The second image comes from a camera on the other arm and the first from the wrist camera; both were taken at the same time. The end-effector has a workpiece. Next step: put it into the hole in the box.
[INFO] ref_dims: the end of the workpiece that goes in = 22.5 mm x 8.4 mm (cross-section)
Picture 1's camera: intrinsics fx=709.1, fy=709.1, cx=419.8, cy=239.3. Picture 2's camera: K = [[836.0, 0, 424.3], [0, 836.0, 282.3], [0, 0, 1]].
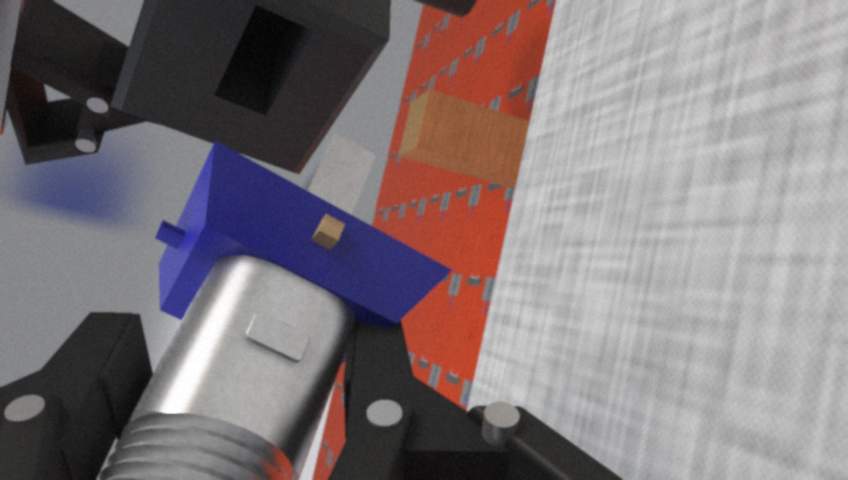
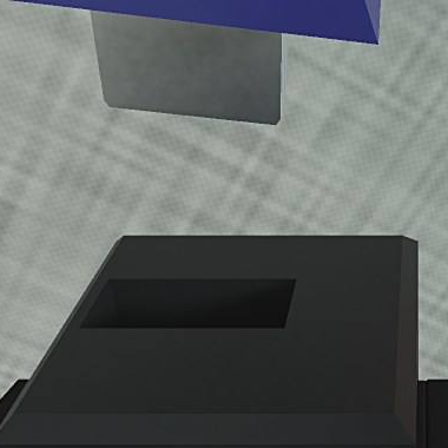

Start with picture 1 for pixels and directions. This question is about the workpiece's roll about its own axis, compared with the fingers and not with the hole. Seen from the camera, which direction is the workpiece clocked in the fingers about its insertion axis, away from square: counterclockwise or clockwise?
clockwise
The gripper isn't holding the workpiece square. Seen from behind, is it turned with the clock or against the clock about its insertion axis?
It's turned with the clock.
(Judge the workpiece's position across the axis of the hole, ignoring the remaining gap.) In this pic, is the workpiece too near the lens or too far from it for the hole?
Too far
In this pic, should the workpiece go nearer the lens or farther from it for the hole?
Nearer
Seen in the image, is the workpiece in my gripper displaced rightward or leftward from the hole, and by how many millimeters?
Rightward, 16.8 mm
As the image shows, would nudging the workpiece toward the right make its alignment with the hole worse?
Yes
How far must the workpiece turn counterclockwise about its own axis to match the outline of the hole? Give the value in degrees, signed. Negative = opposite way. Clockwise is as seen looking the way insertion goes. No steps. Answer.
-1
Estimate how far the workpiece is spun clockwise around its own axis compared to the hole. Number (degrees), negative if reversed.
-1
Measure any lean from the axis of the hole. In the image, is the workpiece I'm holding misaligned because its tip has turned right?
Yes
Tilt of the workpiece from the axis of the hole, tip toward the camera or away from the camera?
toward
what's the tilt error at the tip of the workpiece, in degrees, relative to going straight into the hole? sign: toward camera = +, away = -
+4°
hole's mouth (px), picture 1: (261, 64)
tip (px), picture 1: (333, 172)
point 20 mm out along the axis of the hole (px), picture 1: (247, 135)
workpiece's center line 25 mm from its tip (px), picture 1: (286, 276)
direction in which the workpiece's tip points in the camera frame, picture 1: [0.26, -0.78, 0.57]
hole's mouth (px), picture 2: (192, 302)
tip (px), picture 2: (199, 99)
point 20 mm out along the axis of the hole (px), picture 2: (167, 161)
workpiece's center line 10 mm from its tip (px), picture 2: (195, 31)
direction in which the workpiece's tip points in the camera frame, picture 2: [-0.14, 0.70, 0.70]
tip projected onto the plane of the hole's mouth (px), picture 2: (219, 236)
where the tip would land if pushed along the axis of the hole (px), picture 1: (340, 97)
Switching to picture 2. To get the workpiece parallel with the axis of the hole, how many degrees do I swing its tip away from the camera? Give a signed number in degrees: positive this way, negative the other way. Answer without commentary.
-15
